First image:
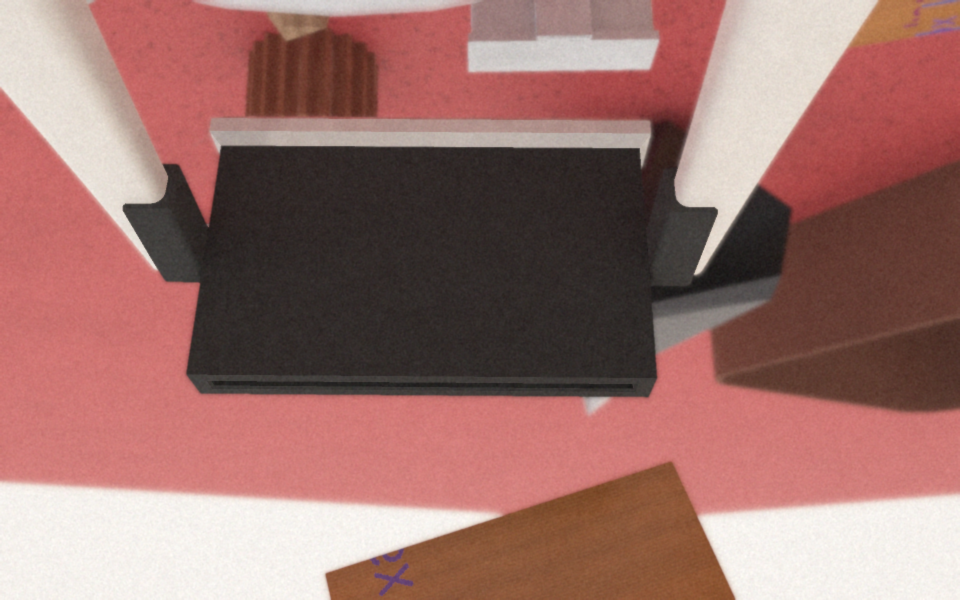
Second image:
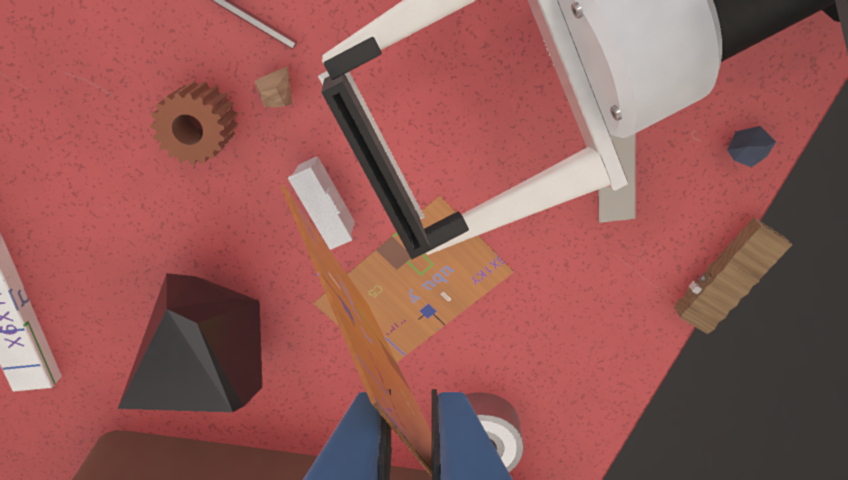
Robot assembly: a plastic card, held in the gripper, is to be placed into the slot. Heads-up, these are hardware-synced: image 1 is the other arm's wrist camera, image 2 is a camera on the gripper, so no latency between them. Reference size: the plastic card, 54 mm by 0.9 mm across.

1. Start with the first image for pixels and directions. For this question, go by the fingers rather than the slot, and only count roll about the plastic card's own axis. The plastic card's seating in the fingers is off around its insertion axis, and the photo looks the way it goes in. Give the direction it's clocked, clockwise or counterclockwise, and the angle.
counterclockwise, 25°
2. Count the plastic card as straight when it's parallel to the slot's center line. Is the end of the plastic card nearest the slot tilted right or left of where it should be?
left
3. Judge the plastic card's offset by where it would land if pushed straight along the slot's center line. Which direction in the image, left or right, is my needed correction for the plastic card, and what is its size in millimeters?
Left, 11.3 mm
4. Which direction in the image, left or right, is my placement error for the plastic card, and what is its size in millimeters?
Right, 11.3 mm
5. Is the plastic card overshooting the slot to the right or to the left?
right
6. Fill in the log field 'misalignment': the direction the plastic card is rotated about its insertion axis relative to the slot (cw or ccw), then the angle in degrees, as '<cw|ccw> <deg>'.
ccw 2
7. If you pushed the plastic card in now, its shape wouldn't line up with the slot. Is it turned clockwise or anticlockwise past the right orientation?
It's turned anticlockwise past it.
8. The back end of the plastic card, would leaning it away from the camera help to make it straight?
Yes
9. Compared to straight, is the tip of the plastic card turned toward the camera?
No
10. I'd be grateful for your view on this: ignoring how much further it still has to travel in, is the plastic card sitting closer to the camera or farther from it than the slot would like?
farther
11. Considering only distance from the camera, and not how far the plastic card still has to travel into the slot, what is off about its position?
It is too far from the camera
